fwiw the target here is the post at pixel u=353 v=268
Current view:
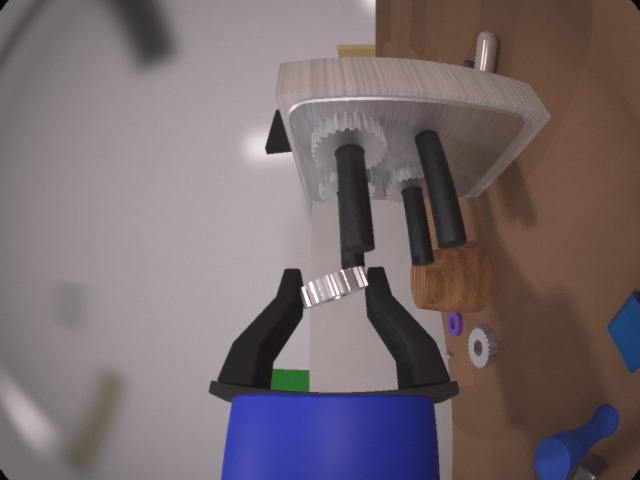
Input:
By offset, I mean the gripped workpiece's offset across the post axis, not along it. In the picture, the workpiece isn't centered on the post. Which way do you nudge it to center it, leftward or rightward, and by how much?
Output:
Rightward, 12.4 mm

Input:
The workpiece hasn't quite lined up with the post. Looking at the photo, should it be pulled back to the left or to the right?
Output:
It should be pulled back to the right.

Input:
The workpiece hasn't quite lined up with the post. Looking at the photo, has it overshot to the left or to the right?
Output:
It has overshot to the left.

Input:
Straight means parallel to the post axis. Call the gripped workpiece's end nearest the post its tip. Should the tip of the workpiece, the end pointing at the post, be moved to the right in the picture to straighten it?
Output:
Yes
